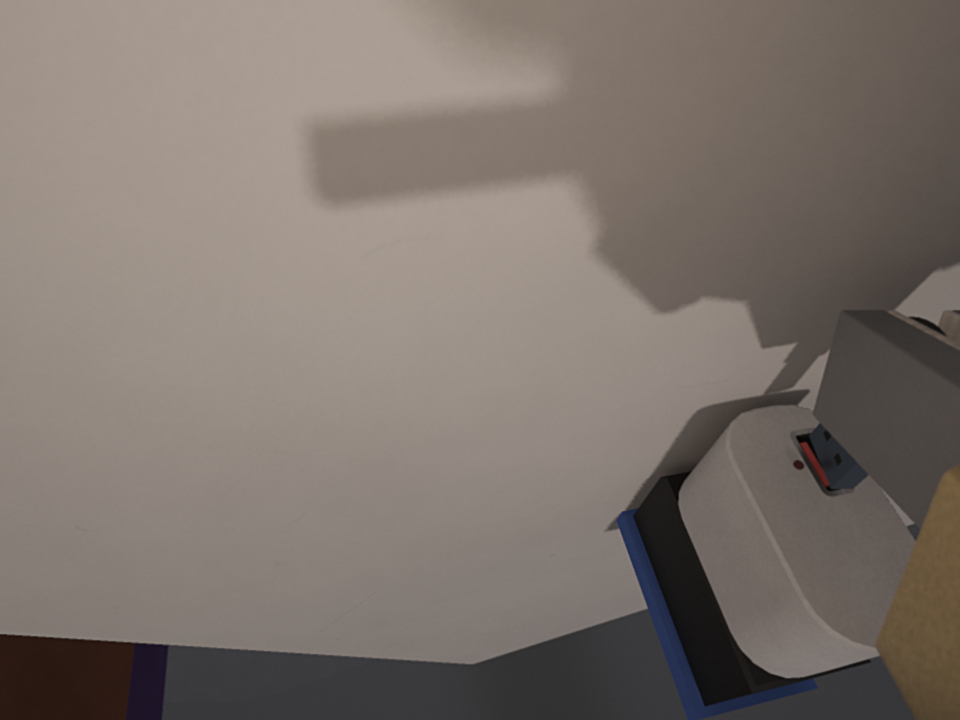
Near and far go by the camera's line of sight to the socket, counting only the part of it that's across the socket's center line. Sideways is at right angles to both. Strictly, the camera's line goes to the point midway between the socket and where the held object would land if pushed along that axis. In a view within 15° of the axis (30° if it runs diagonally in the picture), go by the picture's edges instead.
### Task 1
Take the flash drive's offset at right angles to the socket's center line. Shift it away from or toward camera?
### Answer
Away
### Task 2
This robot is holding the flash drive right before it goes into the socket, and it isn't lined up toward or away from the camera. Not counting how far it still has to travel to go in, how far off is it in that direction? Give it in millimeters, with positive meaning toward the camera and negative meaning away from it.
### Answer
+0.8 mm
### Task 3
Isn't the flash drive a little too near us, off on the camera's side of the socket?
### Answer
Yes
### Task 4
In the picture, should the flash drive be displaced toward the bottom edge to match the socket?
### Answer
No
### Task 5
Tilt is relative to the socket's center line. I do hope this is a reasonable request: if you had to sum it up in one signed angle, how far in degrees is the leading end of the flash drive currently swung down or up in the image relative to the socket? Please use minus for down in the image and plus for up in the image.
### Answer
-4°
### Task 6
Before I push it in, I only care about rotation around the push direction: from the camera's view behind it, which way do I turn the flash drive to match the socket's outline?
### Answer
Counterclockwise
